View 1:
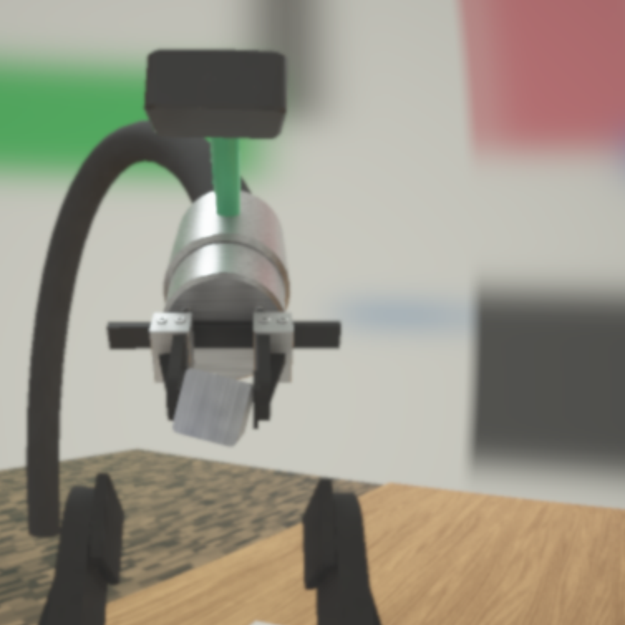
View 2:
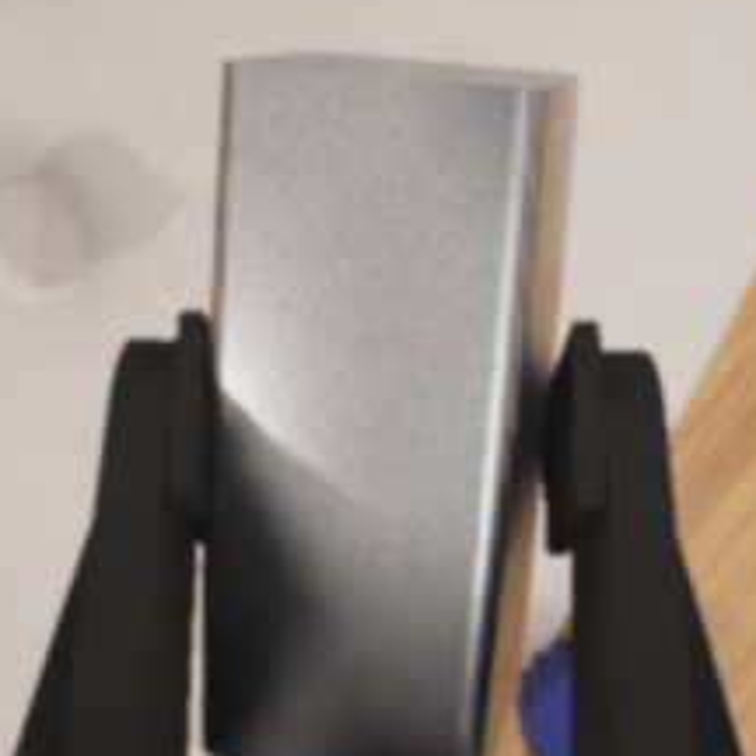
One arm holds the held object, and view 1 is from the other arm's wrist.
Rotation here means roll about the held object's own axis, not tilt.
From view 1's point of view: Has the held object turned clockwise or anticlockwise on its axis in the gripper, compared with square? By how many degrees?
14 degrees clockwise
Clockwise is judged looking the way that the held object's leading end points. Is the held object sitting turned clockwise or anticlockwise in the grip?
Anticlockwise
